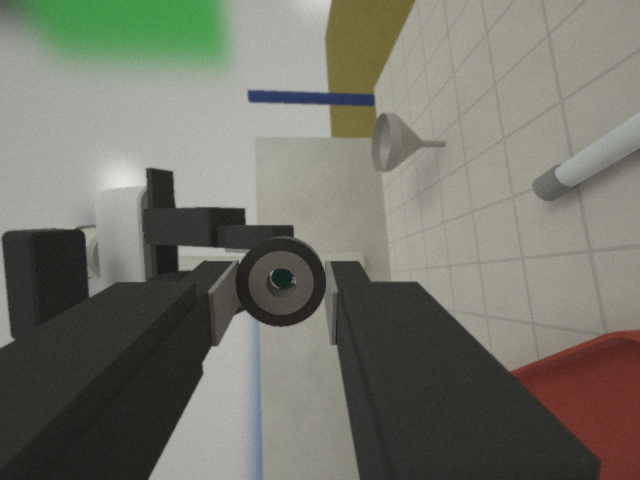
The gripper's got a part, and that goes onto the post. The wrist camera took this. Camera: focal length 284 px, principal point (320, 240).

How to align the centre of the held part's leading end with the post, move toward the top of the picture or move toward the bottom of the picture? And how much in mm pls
0.4 mm down

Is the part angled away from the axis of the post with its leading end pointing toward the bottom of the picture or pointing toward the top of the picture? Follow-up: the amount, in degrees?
0°
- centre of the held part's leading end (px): (283, 276)
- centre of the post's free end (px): (281, 277)
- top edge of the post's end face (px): (281, 267)
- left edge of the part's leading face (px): (242, 277)
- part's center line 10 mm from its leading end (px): (281, 281)
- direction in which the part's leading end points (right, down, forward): [-0.05, -0.09, 0.99]
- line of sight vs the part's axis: 13°

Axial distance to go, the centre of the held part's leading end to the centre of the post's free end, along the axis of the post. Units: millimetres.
Can't tell exactly when looking along the axis: roughly 0 to 11 mm. A side view would settle it.
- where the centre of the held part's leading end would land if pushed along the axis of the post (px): (283, 276)
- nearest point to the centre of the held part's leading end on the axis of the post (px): (281, 277)
